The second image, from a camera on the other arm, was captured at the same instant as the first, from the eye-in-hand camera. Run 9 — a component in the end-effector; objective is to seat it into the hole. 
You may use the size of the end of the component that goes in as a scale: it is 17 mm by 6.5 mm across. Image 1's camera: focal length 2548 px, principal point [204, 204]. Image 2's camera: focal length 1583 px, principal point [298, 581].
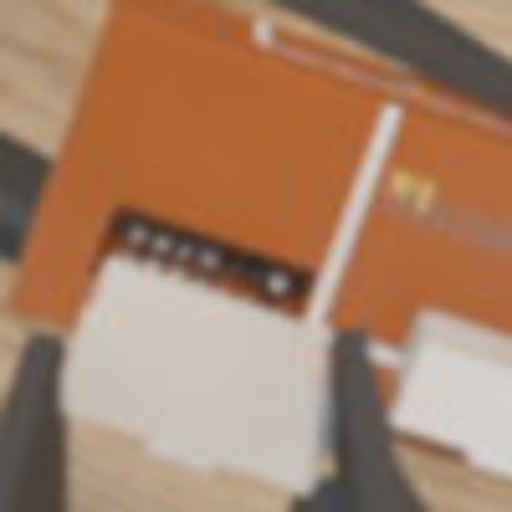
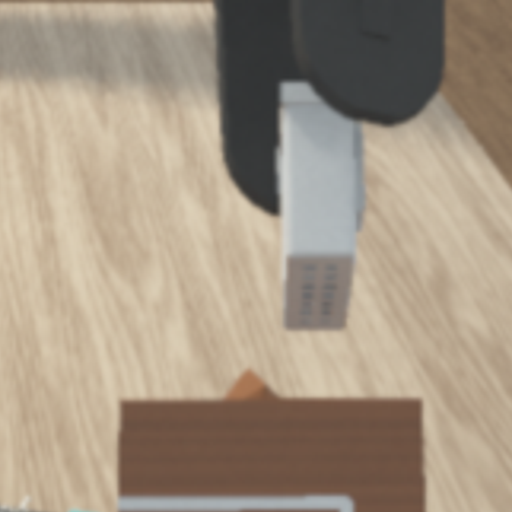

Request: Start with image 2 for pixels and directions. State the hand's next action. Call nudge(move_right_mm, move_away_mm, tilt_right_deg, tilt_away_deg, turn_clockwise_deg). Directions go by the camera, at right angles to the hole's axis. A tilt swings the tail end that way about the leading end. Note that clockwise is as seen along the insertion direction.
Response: nudge(0.0, -0.1, 0, 0, 0)
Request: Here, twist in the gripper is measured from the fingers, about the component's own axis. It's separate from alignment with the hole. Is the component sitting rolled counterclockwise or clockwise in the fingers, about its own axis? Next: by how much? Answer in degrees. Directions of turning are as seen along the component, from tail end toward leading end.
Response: 21° clockwise
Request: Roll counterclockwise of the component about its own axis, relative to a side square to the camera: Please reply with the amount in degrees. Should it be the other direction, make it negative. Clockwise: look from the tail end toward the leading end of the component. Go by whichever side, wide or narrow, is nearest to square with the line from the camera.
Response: 3
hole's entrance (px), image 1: [203, 276]
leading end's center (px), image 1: [202, 333]
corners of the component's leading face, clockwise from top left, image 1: [108, 255], [325, 330], [295, 409], [79, 335]
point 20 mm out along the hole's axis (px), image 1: [200, 346]
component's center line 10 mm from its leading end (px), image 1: [200, 372]
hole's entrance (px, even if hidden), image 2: [321, 453]
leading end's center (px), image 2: [318, 295]
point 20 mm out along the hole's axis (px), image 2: [316, 260]
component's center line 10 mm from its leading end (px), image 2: [315, 203]
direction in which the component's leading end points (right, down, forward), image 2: [0.02, 0.97, -0.26]
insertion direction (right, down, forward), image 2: [0.02, 0.97, -0.26]
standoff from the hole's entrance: 16 mm
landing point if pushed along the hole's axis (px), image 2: [321, 453]
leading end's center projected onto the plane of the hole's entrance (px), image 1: [204, 277]
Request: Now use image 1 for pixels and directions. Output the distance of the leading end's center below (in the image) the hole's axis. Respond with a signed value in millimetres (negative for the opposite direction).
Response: 0
